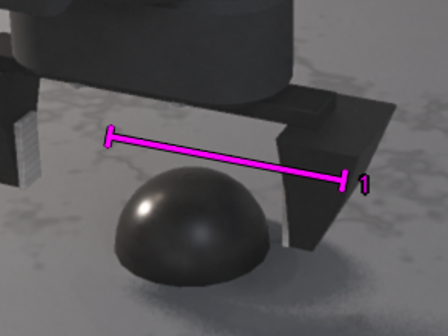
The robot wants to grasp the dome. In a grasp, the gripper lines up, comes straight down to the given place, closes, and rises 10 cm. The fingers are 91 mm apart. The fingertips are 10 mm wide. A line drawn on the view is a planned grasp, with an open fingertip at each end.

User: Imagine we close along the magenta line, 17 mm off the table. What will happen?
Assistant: The fingers miss it, and close on air.
